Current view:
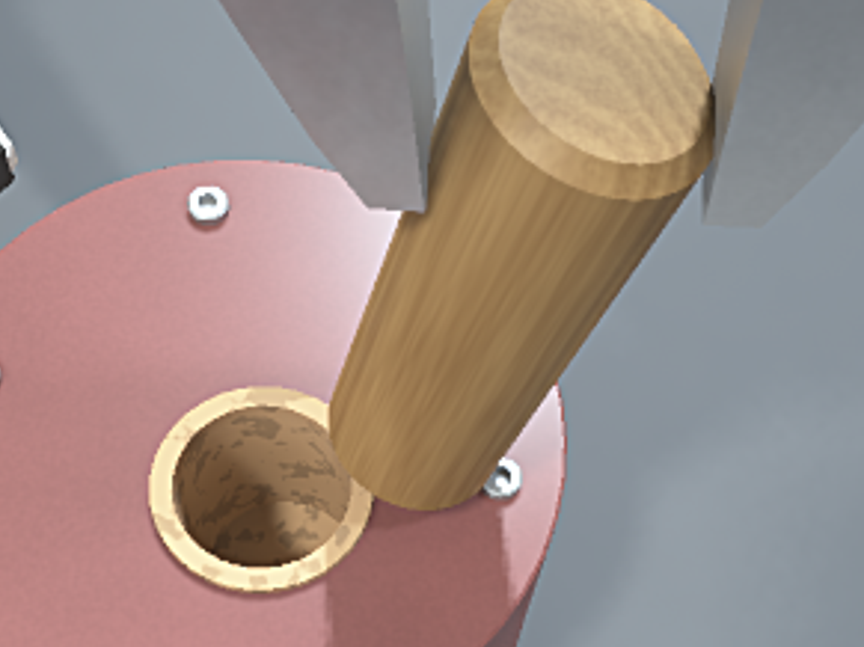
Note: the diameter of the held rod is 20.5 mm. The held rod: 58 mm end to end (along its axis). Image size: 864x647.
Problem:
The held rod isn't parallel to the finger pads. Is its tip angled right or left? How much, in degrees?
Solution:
Left, 19°
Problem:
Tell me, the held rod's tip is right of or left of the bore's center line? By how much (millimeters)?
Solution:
Right, 17.8 mm
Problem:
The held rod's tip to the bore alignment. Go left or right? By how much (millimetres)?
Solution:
Left, 17.8 mm
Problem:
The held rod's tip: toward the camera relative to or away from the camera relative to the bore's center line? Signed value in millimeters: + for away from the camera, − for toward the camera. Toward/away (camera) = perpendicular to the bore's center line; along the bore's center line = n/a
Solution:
3.5
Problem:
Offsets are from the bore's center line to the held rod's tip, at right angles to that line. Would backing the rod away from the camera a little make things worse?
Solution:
Yes
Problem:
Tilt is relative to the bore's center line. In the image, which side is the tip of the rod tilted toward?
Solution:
Left
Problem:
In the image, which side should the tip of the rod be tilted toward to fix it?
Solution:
Right
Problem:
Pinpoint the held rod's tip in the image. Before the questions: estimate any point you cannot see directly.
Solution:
(411, 436)
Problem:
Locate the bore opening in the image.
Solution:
(262, 485)
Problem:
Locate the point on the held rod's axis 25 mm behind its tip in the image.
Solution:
(475, 316)
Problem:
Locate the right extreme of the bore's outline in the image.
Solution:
(351, 477)
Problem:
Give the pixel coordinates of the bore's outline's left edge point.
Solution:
(171, 493)
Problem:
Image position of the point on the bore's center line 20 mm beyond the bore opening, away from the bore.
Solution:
(241, 400)
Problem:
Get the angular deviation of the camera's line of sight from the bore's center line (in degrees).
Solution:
26°
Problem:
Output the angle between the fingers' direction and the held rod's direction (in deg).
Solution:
19°
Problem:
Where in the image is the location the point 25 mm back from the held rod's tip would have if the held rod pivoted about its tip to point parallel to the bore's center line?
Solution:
(415, 317)
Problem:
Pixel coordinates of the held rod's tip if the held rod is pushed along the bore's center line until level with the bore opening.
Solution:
(411, 445)
